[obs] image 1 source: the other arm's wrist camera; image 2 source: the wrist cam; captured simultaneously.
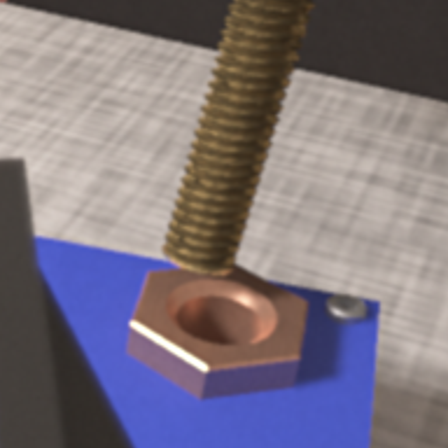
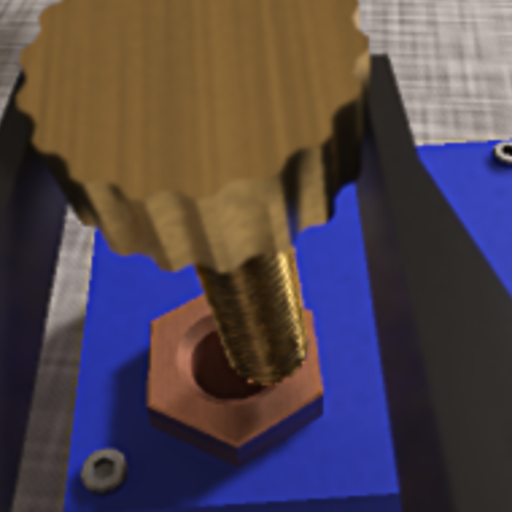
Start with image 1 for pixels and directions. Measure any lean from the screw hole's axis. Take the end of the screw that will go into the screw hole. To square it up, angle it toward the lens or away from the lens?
Away from the lens
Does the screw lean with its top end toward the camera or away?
away
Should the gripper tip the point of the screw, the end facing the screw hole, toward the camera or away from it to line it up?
Away from it
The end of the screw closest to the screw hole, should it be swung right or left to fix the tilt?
It should be swung right.
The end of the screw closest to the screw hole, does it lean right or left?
It leans left.
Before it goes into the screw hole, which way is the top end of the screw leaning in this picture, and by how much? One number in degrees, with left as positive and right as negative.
-6°
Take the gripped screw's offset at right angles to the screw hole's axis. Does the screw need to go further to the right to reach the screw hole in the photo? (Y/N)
Y
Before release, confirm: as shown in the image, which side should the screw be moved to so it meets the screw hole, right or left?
Right
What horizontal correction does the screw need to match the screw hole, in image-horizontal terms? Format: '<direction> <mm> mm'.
right 5 mm
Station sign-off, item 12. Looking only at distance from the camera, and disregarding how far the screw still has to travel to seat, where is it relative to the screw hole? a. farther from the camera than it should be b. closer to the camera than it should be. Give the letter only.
a
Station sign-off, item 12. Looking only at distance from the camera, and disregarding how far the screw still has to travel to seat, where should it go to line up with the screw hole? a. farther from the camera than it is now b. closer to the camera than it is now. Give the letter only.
b
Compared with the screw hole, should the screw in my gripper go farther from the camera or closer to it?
It should go closer to the camera.
